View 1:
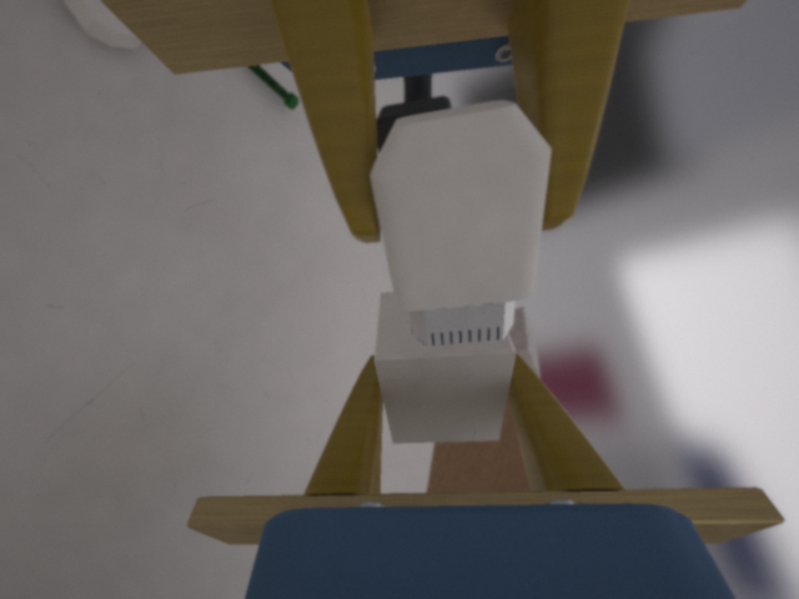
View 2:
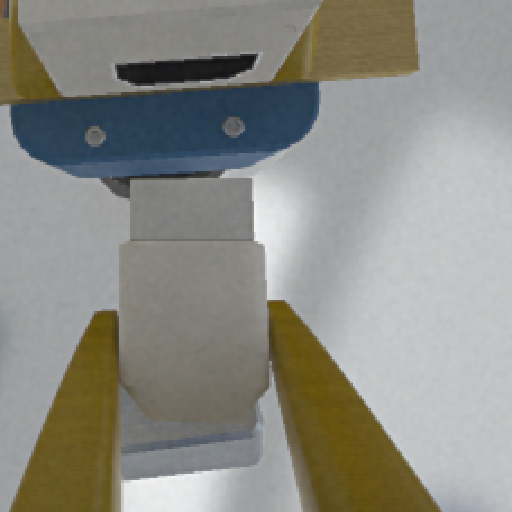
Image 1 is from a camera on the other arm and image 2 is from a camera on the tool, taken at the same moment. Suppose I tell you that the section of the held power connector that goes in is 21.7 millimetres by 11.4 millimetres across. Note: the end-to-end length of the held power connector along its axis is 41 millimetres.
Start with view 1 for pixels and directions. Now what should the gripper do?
Tilt the held power connector's rear end 3° right, pivoting on its leading end. Move the held power connector 2.8 mm left and 16.2 mm away from the camera. Then guide it straight in.
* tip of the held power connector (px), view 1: (461, 326)
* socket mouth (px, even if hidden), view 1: (450, 328)
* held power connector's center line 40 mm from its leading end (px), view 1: (452, 122)
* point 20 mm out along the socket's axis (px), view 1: (450, 272)
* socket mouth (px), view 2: (184, 71)
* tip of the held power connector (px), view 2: (188, 183)
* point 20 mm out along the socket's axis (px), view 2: (192, 193)
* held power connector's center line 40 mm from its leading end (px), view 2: (193, 406)
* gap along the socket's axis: 16.4 mm
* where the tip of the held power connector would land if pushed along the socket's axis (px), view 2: (183, 99)
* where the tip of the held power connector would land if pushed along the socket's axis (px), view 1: (459, 372)
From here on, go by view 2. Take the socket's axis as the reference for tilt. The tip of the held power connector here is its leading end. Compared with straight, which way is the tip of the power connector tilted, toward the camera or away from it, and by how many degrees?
Away from the camera, 2°
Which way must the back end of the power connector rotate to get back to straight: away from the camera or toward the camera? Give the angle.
Away from the camera, 2°
